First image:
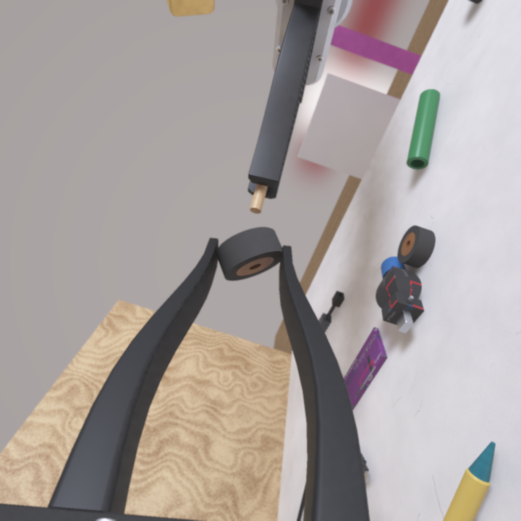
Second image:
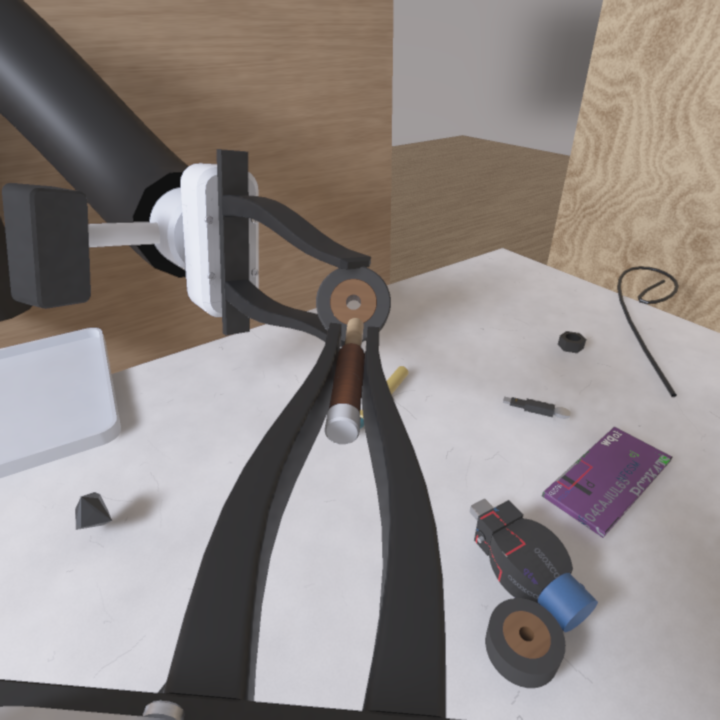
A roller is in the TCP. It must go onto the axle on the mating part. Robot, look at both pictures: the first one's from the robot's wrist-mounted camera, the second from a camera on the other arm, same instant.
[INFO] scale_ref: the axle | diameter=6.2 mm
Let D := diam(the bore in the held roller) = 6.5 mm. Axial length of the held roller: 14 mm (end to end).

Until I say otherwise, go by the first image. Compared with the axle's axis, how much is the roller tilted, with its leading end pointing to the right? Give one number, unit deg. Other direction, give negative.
-34.3

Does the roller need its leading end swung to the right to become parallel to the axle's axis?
yes

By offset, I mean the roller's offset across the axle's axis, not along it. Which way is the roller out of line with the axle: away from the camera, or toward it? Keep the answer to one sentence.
It is out of line toward the camera.
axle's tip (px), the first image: [255, 210]
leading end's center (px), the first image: [245, 242]
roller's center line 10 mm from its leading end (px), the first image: [252, 259]
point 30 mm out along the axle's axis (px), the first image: [242, 261]
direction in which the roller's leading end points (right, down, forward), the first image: [-0.37, -0.88, 0.29]
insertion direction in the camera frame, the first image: [0.22, -0.91, 0.34]
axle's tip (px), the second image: [355, 325]
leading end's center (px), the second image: [353, 302]
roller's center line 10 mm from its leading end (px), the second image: [353, 306]
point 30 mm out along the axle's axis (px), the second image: [359, 294]
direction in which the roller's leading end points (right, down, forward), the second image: [0.01, -0.05, -1.00]
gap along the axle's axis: 20.3 mm
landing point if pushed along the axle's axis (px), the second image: [350, 323]
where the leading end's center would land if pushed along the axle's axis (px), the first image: [254, 208]
